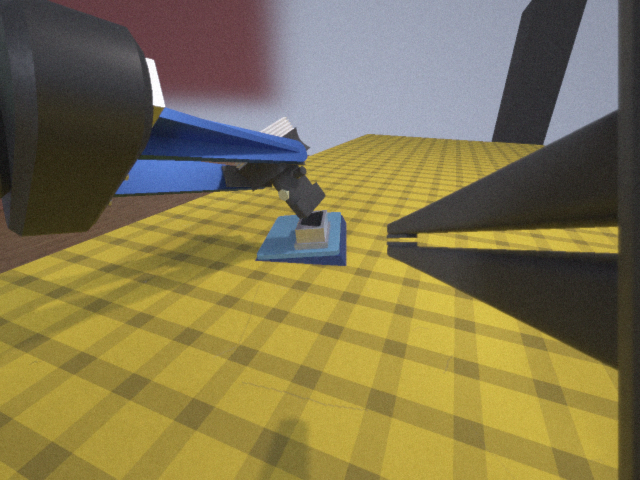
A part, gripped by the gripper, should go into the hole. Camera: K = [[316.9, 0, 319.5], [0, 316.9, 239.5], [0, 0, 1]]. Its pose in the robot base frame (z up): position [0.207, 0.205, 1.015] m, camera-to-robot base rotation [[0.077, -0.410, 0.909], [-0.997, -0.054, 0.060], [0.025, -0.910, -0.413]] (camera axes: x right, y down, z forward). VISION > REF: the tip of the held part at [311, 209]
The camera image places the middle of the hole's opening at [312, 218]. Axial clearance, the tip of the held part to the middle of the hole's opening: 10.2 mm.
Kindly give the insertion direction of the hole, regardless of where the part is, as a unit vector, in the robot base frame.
[0.00, -0.13, -0.99]
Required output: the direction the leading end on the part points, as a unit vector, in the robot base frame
[-0.02, -0.61, -0.80]
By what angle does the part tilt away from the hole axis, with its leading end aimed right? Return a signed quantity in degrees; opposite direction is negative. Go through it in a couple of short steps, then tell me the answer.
Leading end at [311, 209]
30 mm back along its center line: [289, 179]
If it were straight, that would be at [307, 173]
The difference has a component of 18.6 px left
At about 1.26 px/mm, that's 18.6 / 1.26 = 14.8 mm
Its rear end leans asin(14.8 / 30) = 30° that way, so its leading end points right
Answer: +30
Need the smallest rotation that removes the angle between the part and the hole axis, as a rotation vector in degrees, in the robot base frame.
[30, -1, 0]
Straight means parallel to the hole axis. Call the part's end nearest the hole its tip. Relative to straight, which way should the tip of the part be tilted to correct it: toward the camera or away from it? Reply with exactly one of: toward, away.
away
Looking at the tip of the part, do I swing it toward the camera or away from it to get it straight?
Away
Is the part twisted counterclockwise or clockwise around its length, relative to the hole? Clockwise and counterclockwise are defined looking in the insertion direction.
Clockwise
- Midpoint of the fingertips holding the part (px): [285, 167]
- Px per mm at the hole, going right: 1.2
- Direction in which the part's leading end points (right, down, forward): [0.58, 0.76, 0.28]
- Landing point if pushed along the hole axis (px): [312, 220]
